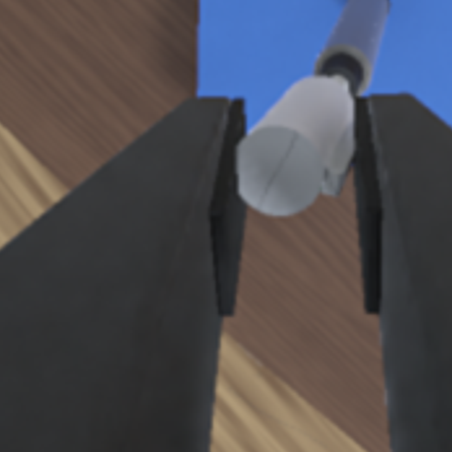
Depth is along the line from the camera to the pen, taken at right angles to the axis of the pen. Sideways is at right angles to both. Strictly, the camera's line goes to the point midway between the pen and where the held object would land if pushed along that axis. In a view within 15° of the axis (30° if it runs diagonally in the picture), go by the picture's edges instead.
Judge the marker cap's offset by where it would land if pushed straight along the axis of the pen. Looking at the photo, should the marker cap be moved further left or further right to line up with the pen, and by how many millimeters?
Further right, 1 mm
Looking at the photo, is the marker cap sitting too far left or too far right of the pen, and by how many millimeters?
Too far left, 1 mm
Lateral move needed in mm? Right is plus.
1 mm
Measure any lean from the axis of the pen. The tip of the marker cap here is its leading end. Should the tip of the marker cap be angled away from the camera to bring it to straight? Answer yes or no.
no
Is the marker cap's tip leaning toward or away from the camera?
It's leaning away from the camera.
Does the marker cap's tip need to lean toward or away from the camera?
It needs to lean toward the camera.
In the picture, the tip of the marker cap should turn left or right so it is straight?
left
